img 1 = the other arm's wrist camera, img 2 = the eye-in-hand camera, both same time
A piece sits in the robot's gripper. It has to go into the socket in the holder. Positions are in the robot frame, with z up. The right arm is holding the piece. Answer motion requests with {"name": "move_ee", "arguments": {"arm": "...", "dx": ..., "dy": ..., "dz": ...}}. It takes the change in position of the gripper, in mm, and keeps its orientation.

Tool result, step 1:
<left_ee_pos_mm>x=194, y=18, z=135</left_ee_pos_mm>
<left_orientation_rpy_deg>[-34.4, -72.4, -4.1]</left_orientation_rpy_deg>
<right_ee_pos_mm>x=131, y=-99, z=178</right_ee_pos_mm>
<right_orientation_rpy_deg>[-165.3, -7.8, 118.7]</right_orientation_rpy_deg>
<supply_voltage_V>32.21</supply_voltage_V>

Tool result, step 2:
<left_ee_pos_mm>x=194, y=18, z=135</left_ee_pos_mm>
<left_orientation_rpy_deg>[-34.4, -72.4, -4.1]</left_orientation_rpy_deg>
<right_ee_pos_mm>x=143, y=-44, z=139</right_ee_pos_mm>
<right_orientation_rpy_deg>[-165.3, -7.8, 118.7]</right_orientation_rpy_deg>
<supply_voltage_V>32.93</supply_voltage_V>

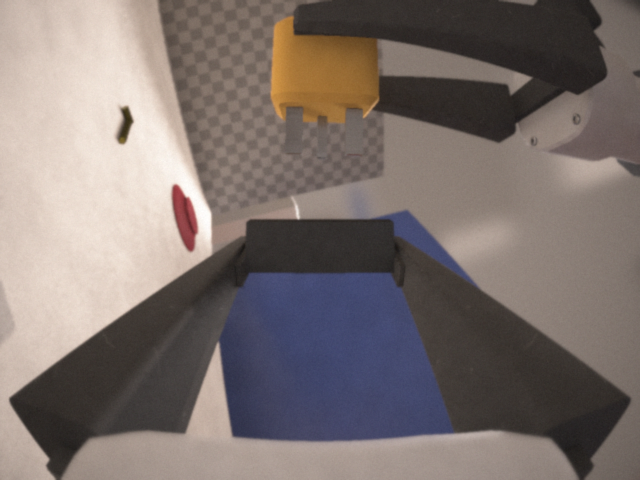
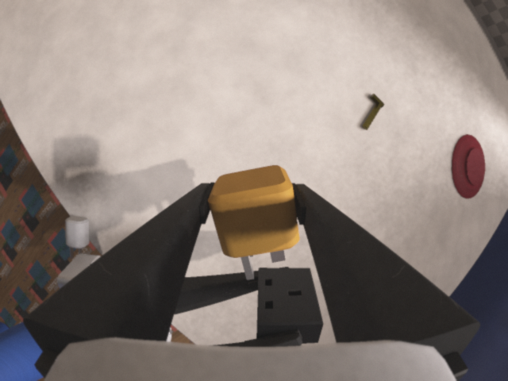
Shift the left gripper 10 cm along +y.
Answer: {"name": "move_ee", "arguments": {"arm": "left", "dx": 0, "dy": 100, "dz": 0}}
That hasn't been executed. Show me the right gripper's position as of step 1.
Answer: x=131, y=-99, z=178
